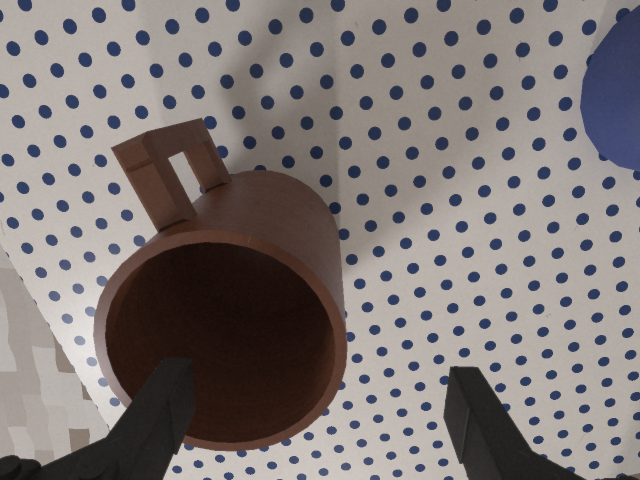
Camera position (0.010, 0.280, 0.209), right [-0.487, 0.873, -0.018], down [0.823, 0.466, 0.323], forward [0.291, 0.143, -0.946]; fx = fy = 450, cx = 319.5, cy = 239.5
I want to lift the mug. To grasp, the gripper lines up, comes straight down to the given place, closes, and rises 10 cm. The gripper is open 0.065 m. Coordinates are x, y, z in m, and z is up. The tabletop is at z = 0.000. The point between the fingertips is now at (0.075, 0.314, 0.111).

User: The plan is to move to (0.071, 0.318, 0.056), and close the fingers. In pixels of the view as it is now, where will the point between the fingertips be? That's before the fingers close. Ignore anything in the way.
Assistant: (338, 290)

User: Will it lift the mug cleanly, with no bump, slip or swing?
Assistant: Yes

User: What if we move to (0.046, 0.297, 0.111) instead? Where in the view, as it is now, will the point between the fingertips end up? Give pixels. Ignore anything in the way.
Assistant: (319, 266)

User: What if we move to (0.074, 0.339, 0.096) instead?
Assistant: (397, 389)
